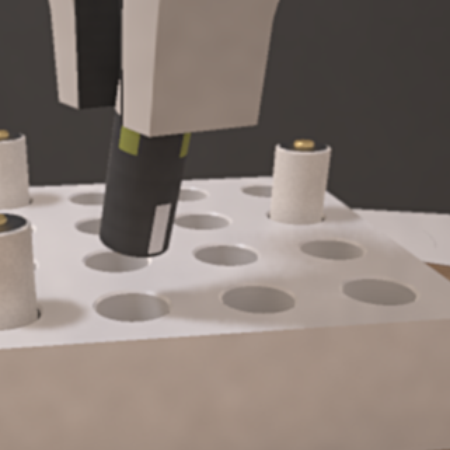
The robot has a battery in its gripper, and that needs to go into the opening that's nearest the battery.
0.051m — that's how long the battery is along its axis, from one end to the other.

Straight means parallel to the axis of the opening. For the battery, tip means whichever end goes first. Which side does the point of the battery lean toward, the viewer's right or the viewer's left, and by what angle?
The viewer's left, 8.7°
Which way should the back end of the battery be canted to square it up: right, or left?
It should be canted left.
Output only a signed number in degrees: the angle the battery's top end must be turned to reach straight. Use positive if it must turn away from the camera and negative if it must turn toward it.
8.1
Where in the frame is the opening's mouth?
(132, 304)
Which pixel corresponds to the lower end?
(133, 241)
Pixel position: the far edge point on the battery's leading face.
(134, 225)
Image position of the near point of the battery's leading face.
(133, 258)
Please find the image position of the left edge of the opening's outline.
(95, 305)
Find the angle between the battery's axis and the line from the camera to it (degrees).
63.1°
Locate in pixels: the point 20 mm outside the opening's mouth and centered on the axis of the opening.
(132, 210)
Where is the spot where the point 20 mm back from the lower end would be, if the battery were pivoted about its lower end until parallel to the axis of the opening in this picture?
(133, 138)
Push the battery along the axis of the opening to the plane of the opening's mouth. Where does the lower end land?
(134, 303)
